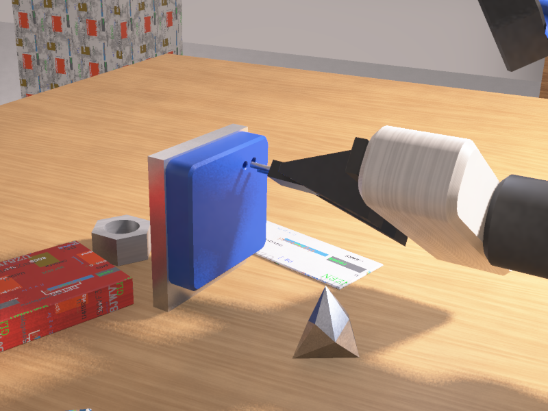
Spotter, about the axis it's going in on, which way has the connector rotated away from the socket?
Clockwise
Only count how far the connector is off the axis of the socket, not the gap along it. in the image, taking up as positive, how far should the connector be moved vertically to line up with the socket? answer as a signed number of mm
+1.1 mm
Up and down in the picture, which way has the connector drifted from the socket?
Down
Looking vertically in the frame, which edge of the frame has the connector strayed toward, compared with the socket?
The bottom edge
